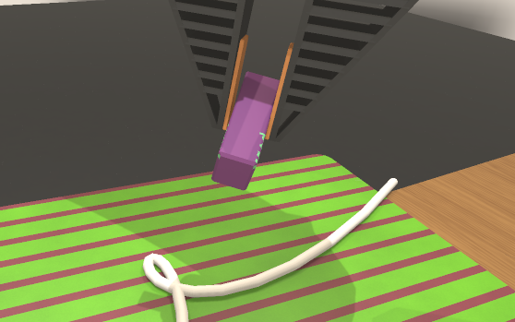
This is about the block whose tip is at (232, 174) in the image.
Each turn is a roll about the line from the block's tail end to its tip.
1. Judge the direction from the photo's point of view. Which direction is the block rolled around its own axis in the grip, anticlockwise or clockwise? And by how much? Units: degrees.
6° clockwise

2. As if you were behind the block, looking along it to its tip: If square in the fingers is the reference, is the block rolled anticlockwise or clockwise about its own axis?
Anticlockwise

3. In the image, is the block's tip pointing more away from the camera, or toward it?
Toward
